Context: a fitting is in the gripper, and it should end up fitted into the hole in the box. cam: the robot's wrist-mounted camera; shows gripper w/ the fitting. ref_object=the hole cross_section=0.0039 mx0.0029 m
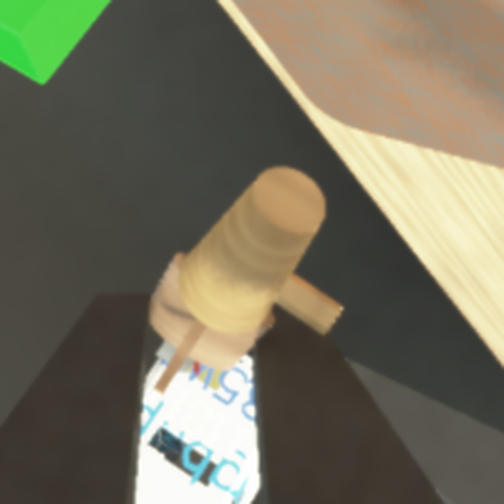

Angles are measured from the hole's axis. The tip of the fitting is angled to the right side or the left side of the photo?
It is angled to the left side.

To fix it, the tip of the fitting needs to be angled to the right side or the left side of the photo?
It needs to be angled to the right side.

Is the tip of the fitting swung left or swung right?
It's swung left.

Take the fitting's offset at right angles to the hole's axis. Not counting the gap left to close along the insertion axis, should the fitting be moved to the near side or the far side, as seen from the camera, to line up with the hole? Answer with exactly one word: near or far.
near

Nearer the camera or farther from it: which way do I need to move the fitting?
Nearer the camera.

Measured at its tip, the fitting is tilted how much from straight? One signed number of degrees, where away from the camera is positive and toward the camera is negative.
+7°

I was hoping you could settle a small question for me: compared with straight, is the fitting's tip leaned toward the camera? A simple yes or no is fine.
No

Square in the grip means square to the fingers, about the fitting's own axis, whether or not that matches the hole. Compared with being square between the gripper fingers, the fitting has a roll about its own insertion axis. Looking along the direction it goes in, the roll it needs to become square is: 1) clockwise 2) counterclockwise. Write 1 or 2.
2

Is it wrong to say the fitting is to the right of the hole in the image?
No

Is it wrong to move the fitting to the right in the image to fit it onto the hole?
Yes
